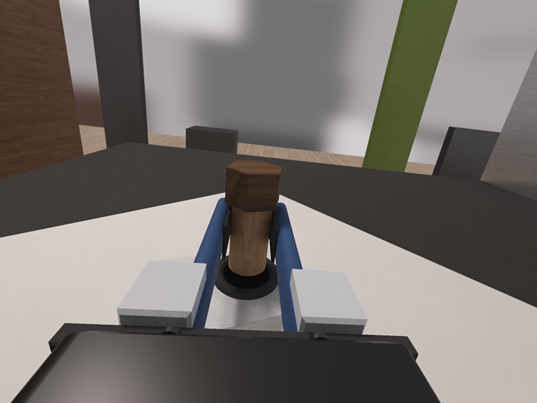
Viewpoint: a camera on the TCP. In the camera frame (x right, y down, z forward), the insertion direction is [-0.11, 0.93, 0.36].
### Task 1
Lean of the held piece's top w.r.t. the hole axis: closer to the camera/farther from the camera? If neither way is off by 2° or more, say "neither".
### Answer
neither
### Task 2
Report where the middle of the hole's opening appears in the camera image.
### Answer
(246, 270)
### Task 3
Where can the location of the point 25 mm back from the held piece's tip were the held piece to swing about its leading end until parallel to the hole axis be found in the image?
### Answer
(250, 229)
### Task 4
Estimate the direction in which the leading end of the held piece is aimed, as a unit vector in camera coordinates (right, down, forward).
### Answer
[-0.11, 0.93, 0.36]
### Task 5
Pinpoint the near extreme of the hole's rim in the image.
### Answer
(245, 286)
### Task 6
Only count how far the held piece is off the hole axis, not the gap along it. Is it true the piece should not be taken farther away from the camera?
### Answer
Yes
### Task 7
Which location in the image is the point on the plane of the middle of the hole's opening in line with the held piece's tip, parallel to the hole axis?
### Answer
(246, 267)
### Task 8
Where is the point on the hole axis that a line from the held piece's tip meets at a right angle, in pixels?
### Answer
(246, 268)
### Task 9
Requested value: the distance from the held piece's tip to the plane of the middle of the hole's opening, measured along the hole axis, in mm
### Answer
1
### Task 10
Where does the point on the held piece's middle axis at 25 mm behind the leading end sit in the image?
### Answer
(250, 229)
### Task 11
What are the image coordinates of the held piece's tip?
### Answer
(247, 265)
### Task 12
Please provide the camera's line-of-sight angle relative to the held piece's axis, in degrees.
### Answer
53.5
